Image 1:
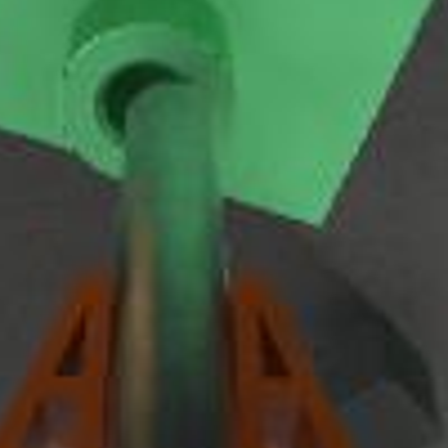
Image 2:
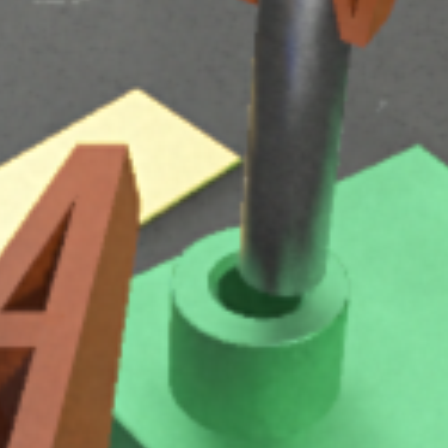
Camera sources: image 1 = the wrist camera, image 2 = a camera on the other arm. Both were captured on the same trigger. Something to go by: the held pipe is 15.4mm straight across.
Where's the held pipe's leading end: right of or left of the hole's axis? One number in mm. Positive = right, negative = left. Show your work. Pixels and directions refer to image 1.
Tip at (170, 122), hole at (147, 107)
Gap along the axis ≈ 5.7 mm
Pushed straight in, it lands at (170, 107)
Its miss has a component of 23.0 px right
Scale that way ≈ 5.68 px/mm
Offset = 23.0 / 5.68 = 4.0 mm
So: 4.0
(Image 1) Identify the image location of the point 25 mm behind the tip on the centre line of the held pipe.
(170, 196)
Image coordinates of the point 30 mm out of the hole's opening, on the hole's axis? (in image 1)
(143, 196)
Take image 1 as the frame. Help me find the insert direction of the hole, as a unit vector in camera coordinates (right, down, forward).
[0.03, -0.58, 0.82]
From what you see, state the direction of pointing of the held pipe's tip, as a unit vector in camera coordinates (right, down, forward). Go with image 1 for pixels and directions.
[0.02, -0.56, 0.83]
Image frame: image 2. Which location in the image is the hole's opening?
(260, 282)
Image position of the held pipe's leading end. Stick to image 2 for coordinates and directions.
(282, 266)
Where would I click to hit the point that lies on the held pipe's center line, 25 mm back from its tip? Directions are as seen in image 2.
(293, 151)
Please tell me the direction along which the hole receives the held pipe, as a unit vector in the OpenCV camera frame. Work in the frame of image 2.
[-0.11, 0.80, 0.59]
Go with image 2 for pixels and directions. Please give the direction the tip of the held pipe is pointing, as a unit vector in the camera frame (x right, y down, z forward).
[-0.13, 0.80, 0.58]
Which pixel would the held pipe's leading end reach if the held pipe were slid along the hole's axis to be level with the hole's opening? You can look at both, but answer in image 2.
(280, 291)
